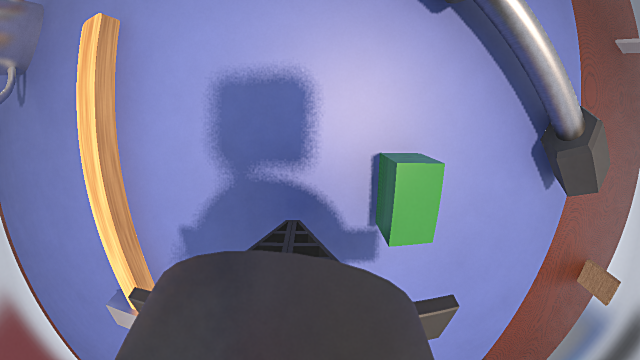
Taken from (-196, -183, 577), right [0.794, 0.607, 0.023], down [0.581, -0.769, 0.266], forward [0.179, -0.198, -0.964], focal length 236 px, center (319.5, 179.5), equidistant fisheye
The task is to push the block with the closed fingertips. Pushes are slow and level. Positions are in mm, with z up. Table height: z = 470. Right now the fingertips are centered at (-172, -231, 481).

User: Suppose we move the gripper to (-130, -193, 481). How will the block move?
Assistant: It slides, and turns counterclockwise by about 55° (seen from above).
